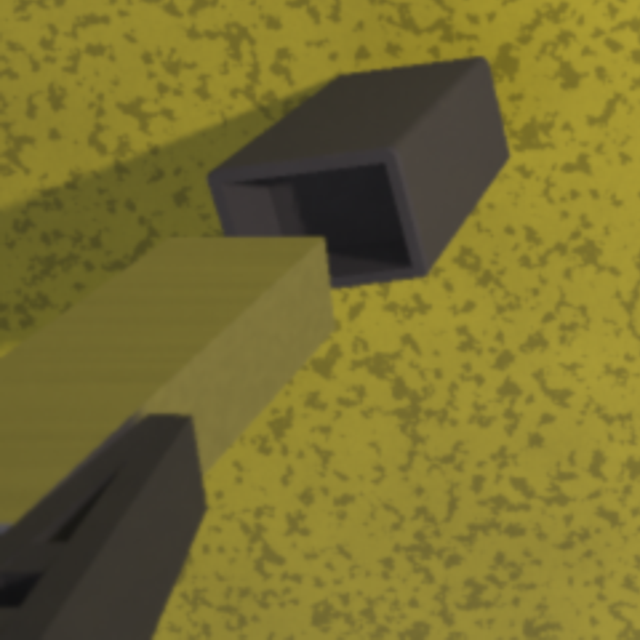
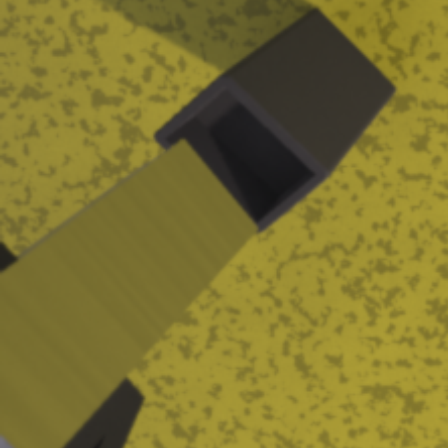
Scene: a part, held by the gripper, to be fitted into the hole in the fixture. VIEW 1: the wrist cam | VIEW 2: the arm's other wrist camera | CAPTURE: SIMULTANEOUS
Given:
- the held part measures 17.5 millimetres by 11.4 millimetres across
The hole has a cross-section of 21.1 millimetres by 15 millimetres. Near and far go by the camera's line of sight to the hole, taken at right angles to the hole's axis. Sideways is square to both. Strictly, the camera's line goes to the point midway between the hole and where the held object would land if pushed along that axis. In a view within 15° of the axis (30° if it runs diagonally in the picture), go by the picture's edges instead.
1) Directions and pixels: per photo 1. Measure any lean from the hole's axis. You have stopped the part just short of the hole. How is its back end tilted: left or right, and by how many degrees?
Left, 2°
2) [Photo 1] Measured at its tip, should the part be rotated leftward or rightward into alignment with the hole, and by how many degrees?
Leftward, 2°
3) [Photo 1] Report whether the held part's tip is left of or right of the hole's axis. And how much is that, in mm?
1 mm left
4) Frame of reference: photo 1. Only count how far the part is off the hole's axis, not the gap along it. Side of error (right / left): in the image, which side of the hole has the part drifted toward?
Left
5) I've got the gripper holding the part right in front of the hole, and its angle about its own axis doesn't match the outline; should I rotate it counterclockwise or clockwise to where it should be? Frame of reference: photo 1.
Rotate it 7° counterclockwise.
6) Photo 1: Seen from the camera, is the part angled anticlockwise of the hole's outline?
No
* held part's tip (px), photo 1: (253, 283)
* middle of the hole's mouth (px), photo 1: (318, 226)
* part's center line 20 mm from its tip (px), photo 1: (137, 387)
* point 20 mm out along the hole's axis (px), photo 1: (234, 311)
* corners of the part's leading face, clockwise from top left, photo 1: (169, 237), (324, 237), (335, 328), (184, 328)
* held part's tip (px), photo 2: (192, 203)
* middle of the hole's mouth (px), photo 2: (240, 156)
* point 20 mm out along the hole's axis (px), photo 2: (172, 222)
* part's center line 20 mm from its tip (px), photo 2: (105, 281)
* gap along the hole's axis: 16 mm
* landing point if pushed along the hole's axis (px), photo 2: (244, 154)
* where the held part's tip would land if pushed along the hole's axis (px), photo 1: (316, 220)
